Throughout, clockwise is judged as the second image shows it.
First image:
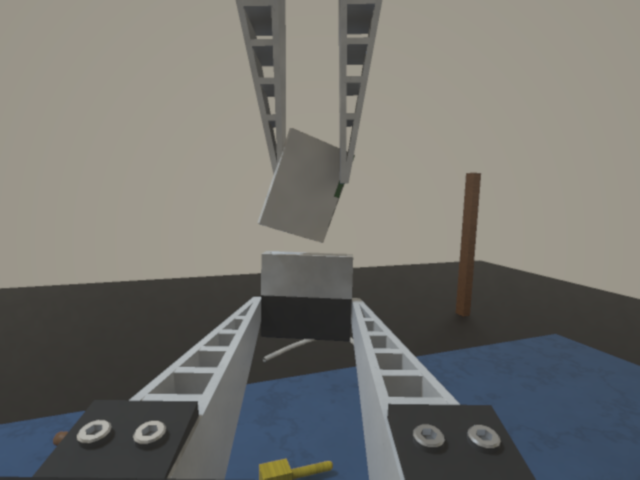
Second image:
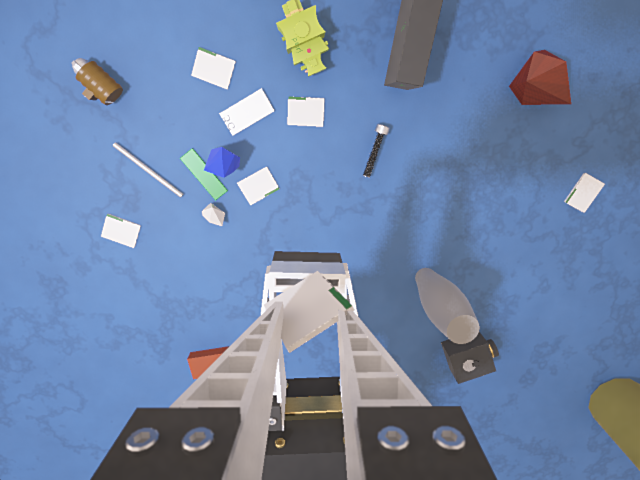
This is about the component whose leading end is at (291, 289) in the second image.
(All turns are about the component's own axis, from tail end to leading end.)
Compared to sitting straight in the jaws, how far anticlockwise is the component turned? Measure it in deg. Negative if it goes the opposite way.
26
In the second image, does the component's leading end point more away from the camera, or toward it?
away
